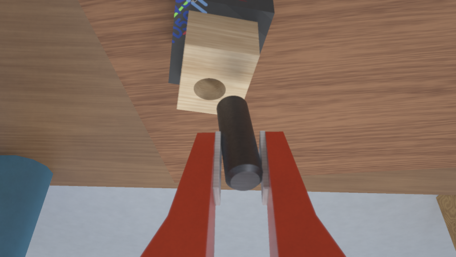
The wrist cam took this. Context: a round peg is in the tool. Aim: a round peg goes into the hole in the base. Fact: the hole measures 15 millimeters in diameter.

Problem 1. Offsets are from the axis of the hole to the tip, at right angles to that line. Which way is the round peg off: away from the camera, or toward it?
toward

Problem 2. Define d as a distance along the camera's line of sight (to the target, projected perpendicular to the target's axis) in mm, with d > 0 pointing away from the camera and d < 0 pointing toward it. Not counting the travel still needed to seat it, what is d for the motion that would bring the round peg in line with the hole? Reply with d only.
4

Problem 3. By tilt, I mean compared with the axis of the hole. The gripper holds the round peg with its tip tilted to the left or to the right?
The tip is tilted to the left.

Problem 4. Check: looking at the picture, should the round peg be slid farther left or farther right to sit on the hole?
Farther left

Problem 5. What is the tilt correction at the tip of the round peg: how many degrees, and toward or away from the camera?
13° toward the camera

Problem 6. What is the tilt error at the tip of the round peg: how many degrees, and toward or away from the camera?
13° away from the camera

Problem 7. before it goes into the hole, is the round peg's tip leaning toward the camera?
no
